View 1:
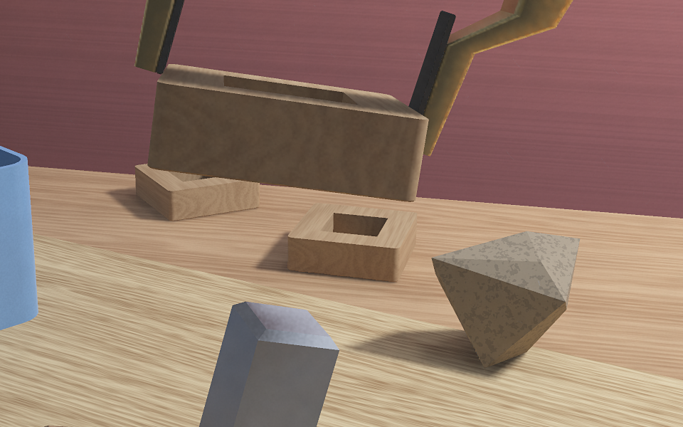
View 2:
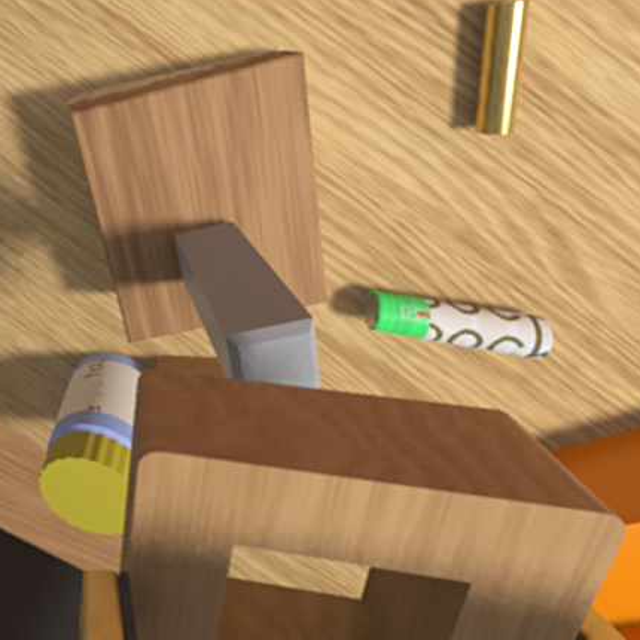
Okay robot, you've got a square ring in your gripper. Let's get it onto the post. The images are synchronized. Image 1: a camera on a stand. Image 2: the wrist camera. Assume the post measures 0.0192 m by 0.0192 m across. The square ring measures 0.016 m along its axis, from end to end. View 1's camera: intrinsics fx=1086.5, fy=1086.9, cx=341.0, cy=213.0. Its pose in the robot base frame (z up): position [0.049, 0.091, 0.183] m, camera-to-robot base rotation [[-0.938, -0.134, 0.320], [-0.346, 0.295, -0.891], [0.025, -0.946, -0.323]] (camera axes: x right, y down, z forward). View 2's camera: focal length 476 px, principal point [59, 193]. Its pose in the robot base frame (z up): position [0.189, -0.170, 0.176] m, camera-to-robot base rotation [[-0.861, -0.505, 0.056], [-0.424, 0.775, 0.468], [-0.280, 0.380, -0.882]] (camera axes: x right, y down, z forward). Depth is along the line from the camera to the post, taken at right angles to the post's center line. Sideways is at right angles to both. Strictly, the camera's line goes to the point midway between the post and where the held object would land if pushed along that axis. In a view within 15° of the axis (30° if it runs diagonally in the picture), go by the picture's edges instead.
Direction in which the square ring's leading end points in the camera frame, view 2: [0.14, -0.27, 0.95]
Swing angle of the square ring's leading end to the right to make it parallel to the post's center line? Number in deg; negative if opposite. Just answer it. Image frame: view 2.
-5
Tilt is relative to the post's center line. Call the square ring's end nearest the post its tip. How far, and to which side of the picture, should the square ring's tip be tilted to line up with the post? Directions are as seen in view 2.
5° to the left
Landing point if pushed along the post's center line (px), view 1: [236, 311]
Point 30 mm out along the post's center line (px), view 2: [353, 491]
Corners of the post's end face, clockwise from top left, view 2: [238, 347], [309, 332], [315, 388], [247, 401]
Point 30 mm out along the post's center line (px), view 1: [324, 190]
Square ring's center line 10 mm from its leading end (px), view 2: [311, 590]
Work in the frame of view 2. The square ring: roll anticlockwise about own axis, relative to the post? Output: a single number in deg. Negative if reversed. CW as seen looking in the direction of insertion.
-17
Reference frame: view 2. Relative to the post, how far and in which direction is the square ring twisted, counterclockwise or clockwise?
It's twisted 17° clockwise.
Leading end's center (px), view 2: [288, 523]
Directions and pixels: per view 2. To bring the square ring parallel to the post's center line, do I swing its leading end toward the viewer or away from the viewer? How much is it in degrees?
6° toward
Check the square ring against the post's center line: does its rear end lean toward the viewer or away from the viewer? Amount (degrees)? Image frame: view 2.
6° toward
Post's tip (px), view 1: [287, 318]
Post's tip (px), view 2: [277, 367]
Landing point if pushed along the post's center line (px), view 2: [223, 377]
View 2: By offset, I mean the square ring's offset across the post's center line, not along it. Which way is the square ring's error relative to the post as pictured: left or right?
Left
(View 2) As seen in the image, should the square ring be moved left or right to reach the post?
Right
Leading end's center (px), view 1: [277, 164]
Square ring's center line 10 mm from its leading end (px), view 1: [283, 117]
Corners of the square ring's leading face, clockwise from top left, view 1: [160, 132], [379, 161], [417, 203], [146, 168]
